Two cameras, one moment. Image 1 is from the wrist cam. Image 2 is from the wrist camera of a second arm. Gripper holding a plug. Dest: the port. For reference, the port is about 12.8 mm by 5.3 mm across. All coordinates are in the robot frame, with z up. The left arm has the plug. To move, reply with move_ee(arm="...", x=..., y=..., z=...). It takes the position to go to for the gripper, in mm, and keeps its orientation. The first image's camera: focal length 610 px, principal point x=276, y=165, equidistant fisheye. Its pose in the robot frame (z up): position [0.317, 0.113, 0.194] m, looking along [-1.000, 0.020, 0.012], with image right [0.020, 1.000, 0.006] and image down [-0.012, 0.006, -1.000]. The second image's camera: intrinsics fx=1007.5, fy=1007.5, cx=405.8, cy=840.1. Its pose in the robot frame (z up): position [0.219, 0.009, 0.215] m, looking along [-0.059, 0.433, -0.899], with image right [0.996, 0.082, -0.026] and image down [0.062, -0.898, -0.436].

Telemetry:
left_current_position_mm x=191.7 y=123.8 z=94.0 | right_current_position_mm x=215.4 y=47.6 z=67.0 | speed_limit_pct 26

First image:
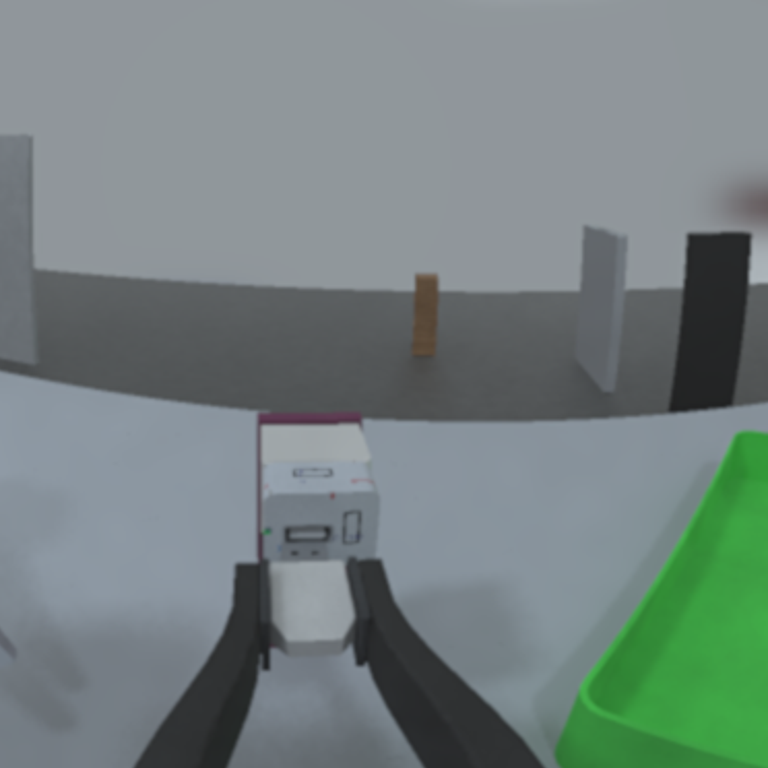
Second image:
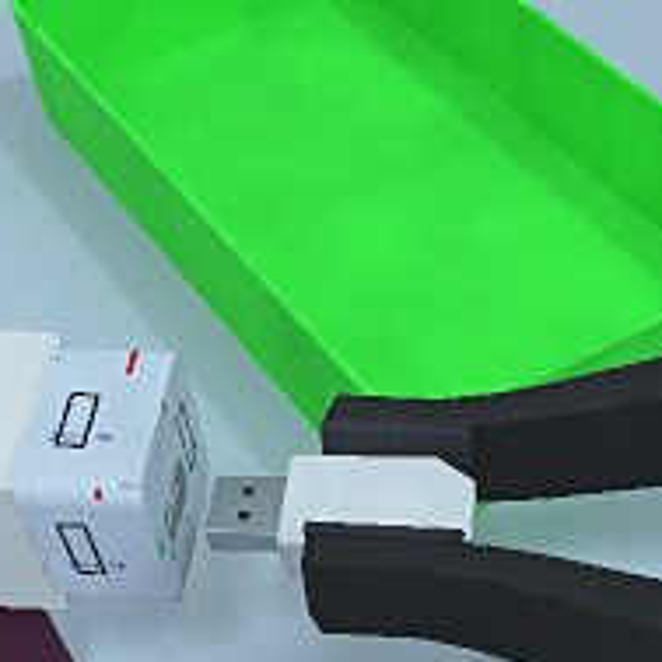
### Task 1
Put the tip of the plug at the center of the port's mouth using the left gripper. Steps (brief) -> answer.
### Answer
Now at x=191.7 y=123.8 z=94.0
Move by x=-6.3 y=1.6 z=0.4
x: 191.7 - 6.3 = 185.4
y: 123.8 + 1.6 = 125.4
z: 94.0 + 0.4 = 94.4
=> move_ee(arm="left", x=185.4, y=125.4, z=94.4)

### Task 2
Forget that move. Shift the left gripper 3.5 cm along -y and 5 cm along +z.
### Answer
move_ee(arm="left", x=191.7, y=88.8, z=144.0)
